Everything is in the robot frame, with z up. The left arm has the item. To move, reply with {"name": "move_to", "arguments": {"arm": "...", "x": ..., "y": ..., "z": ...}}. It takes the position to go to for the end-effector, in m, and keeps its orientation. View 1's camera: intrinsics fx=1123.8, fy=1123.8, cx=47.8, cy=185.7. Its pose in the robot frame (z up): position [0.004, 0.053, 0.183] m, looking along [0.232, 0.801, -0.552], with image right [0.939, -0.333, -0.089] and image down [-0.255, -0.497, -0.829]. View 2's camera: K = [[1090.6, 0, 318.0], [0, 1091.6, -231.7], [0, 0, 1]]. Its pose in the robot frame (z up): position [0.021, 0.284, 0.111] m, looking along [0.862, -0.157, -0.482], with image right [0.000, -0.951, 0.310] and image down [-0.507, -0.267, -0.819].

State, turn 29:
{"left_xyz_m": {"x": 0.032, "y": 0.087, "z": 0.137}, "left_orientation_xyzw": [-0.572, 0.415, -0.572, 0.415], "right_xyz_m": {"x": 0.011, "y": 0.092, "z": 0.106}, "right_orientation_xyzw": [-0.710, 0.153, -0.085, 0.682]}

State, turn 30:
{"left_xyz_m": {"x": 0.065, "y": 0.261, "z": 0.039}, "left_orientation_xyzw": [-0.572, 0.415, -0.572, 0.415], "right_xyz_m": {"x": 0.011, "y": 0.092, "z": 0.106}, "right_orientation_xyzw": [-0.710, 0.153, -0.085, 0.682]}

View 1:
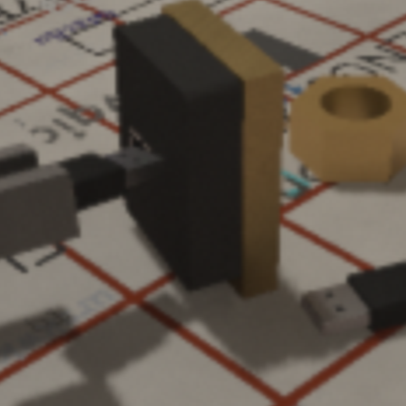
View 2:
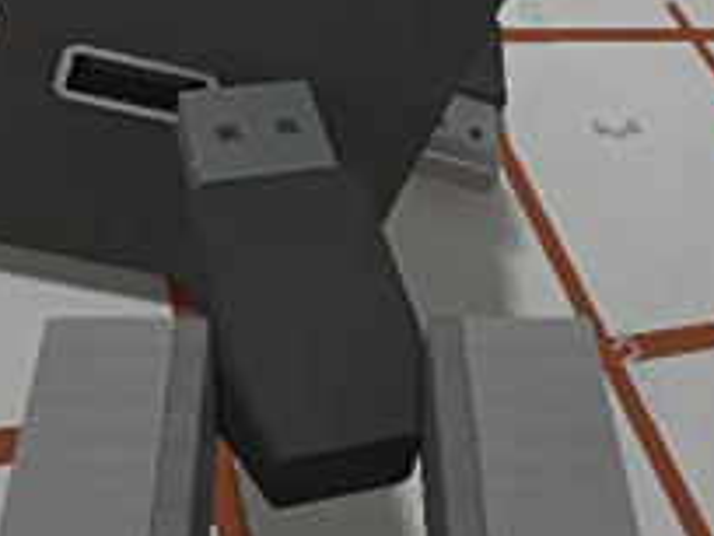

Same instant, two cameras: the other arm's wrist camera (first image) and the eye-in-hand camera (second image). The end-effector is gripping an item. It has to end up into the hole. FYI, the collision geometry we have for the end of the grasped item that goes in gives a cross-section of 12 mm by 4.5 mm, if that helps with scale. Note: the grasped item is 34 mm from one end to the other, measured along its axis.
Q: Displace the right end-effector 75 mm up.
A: {"name": "move_to", "arguments": {"arm": "right", "x": 0.011, "y": 0.092, "z": 0.181}}
